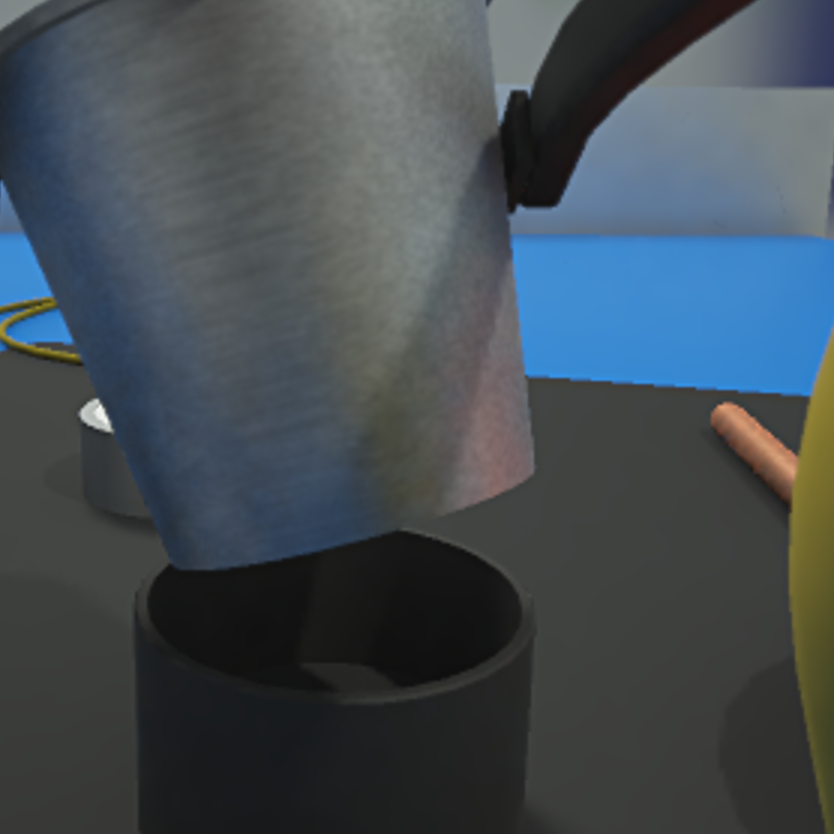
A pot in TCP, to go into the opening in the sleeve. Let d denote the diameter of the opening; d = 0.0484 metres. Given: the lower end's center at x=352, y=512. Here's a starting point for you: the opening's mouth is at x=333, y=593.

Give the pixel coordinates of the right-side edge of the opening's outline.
x=519, y=598
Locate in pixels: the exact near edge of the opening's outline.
x=329, y=692
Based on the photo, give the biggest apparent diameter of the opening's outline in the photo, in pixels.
374 px
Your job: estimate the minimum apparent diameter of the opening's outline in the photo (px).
169 px
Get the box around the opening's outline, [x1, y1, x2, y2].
[147, 523, 521, 692]
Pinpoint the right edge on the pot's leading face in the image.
x=531, y=465
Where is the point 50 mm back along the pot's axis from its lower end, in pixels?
x=247, y=120
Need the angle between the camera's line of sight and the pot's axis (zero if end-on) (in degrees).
83°
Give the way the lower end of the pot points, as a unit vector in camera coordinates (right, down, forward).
[0.26, 0.97, -0.04]
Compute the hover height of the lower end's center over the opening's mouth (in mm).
13.7 mm
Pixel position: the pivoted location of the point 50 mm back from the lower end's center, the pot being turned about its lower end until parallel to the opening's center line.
x=361, y=90
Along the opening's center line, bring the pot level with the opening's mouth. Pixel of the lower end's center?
x=349, y=616
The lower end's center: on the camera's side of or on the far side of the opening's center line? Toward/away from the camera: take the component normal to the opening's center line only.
camera's side
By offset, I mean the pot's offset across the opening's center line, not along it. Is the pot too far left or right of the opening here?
right
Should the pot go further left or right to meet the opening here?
left
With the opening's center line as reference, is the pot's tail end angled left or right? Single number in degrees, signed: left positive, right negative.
+16
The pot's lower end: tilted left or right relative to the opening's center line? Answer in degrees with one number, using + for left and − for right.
-16
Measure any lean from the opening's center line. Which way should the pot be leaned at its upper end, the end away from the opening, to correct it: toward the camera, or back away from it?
Toward the camera
